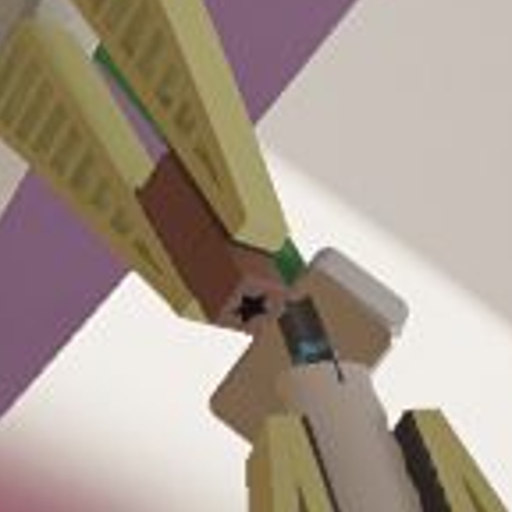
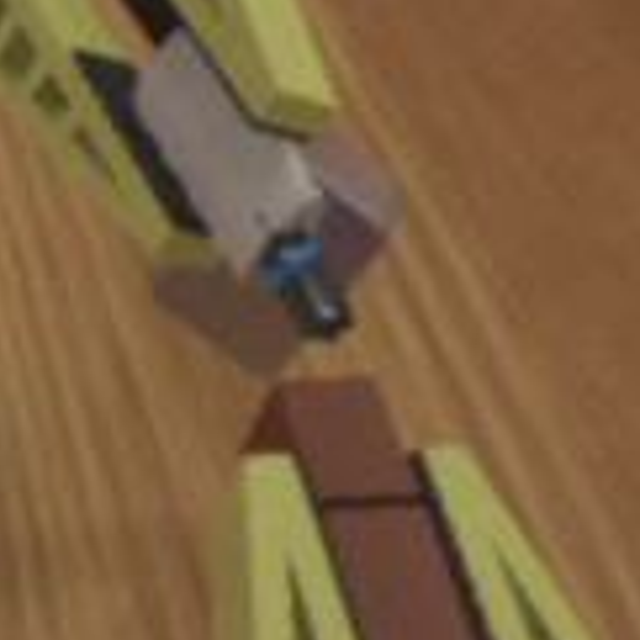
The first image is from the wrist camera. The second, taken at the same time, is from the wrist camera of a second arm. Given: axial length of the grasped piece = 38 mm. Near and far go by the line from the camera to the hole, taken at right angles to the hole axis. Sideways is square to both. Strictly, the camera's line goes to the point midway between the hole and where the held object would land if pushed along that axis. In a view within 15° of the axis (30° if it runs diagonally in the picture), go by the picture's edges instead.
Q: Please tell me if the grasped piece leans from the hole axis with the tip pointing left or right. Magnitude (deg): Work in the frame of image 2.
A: right, 8°

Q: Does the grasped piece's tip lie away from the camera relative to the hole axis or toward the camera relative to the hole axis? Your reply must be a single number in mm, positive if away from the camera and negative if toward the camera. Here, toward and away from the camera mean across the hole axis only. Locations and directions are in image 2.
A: 16

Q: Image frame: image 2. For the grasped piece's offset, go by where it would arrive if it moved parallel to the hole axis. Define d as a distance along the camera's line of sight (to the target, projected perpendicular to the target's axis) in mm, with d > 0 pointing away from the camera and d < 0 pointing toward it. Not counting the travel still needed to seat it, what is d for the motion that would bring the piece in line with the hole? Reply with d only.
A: -16

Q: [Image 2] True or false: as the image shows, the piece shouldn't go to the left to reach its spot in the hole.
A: False

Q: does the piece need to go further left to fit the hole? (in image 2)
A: yes

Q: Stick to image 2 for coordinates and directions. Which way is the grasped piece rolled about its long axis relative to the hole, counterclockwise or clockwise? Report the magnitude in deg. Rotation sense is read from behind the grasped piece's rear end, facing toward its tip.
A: Can't tell exactly from this view: probably between 7° counterclockwise and 39° counterclockwise. I'd look again from closer, or from another side.

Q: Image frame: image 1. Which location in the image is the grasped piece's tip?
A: (296, 308)

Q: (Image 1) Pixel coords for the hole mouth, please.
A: (250, 308)

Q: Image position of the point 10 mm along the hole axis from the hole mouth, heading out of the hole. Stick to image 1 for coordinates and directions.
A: (277, 355)

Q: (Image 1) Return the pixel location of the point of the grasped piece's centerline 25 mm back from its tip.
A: (358, 475)

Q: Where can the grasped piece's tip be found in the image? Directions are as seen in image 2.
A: (333, 327)

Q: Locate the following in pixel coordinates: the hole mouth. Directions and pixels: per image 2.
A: (306, 413)

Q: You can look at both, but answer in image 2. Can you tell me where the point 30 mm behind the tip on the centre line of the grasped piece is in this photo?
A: (200, 111)

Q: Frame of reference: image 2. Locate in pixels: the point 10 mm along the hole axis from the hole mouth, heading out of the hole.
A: (271, 318)

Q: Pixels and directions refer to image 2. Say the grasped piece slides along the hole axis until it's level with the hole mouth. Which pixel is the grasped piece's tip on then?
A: (394, 488)

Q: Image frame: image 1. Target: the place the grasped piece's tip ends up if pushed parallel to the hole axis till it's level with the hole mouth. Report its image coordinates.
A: (241, 221)
